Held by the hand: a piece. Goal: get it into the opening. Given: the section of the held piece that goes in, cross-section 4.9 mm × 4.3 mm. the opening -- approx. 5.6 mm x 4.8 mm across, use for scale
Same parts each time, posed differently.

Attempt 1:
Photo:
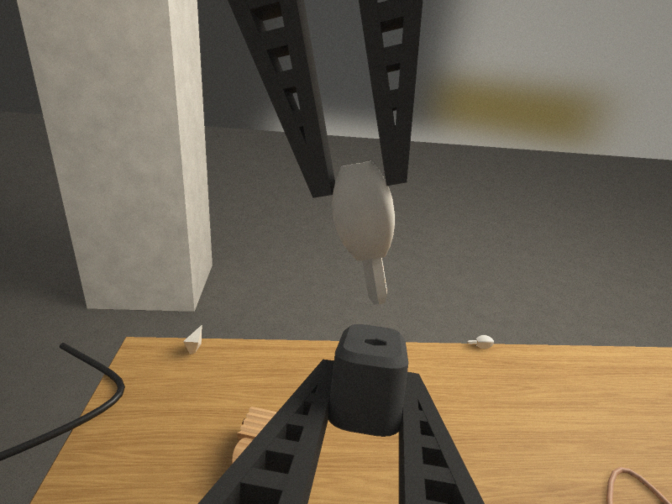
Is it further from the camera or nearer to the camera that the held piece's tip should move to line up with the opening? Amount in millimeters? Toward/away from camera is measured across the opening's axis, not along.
1.6 mm nearer
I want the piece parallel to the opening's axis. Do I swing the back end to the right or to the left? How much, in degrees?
15° right
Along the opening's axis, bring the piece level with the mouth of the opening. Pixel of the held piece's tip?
(374, 339)

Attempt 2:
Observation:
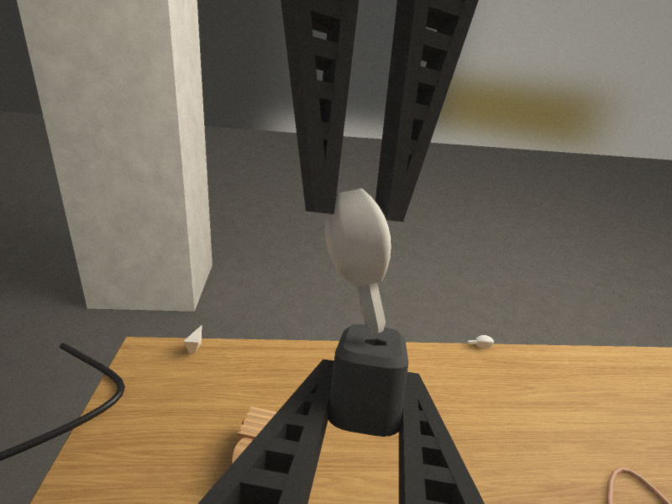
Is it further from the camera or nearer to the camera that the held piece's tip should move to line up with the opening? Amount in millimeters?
1.4 mm further
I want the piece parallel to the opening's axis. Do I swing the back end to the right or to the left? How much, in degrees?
19° right
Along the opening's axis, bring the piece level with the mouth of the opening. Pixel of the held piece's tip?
(375, 343)

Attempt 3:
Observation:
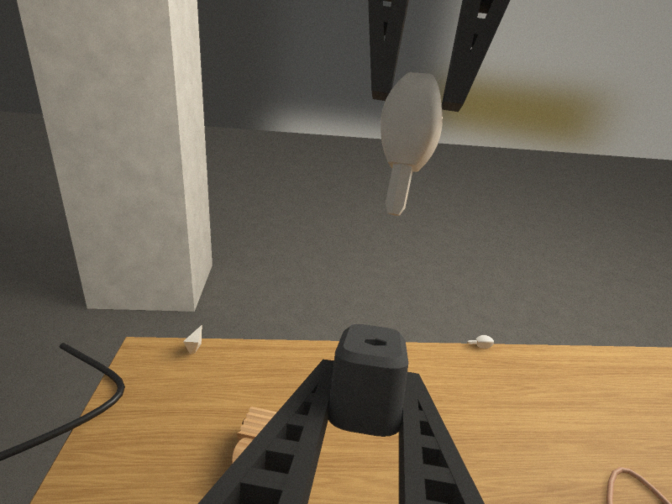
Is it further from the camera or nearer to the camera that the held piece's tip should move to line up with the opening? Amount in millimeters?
3.4 mm nearer
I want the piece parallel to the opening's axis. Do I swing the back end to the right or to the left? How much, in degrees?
5° left
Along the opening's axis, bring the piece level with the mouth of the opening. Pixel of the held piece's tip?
(378, 338)

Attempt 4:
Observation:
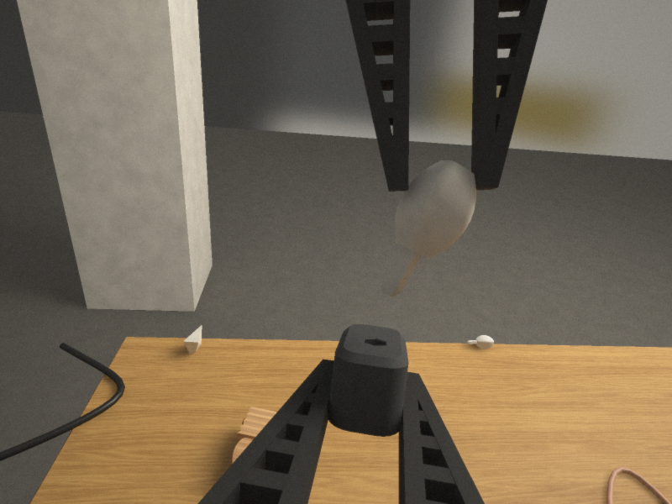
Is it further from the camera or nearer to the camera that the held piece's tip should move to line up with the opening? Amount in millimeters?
0.0 mm
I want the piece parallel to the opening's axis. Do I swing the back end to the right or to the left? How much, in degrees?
22° left
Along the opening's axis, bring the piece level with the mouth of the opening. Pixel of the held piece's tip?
(381, 342)
